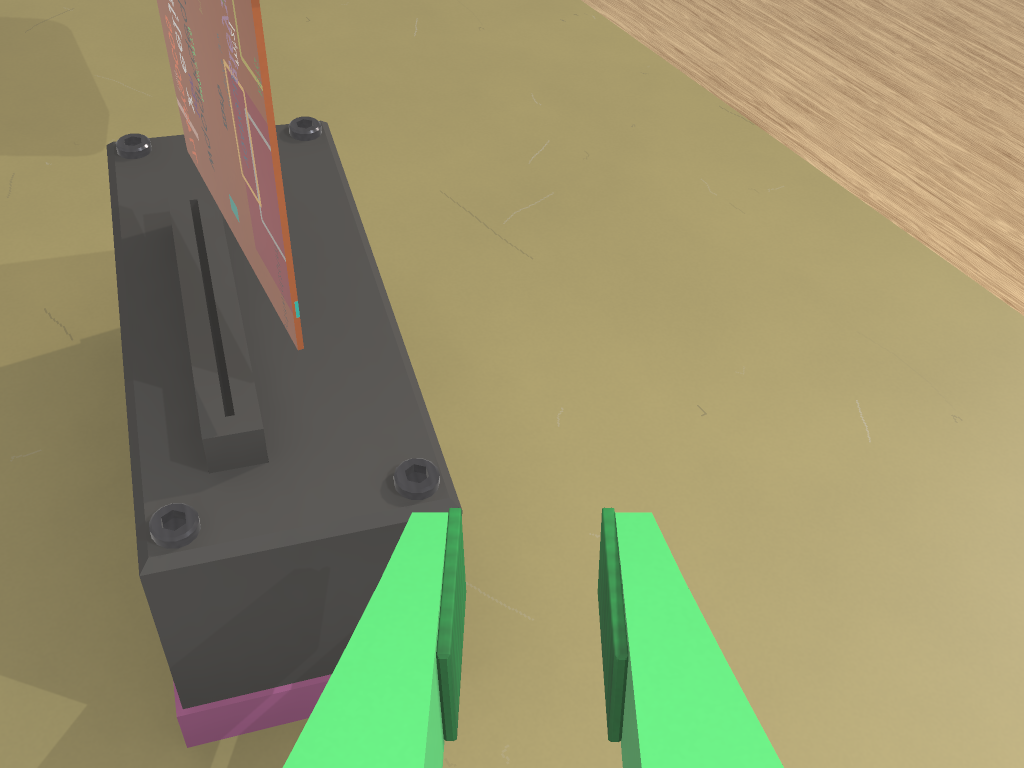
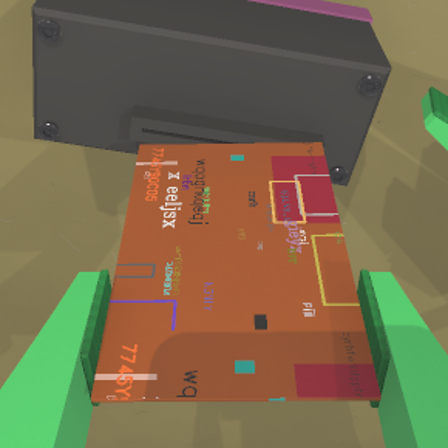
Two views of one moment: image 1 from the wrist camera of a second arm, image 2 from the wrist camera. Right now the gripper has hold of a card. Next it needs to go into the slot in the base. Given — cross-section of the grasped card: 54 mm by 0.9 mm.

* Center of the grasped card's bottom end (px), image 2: (230, 144)
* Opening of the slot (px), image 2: (227, 143)
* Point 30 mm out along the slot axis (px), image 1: (180, 133)
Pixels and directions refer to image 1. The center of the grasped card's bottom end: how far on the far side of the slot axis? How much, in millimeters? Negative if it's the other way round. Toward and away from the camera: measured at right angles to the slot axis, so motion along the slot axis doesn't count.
0
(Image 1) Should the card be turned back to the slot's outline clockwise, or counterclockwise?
clockwise
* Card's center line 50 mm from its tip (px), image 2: (232, 263)
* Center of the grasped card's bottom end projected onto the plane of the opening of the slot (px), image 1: (247, 290)
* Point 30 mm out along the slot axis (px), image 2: (227, 201)
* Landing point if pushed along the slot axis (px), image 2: (230, 127)
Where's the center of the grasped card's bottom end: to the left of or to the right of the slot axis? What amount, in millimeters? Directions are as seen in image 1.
Right, 6 mm
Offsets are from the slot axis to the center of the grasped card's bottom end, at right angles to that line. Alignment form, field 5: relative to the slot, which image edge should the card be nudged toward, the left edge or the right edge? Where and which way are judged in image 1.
Left edge
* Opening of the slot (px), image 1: (209, 296)
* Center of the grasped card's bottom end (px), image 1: (240, 240)
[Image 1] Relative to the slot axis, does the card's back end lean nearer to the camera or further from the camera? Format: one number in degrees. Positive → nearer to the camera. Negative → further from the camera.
1
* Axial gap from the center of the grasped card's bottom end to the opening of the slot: 10 mm
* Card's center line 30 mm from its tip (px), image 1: (209, 64)
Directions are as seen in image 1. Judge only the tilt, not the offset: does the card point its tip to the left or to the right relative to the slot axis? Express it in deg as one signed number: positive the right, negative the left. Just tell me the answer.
1
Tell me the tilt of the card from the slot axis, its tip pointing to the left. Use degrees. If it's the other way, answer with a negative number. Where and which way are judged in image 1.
-1
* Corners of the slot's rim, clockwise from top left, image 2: (145, 128), (308, 154), (307, 157), (144, 132)
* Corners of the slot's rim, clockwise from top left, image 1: (190, 203), (197, 202), (234, 410), (224, 412)
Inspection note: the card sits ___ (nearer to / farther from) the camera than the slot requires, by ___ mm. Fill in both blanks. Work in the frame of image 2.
Nearer to, 6 mm
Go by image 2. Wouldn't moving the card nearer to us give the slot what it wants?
No
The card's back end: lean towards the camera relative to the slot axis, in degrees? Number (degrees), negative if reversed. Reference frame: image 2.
-1
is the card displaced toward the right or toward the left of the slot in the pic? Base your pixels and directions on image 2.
toward the right
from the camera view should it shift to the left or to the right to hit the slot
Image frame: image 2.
to the left
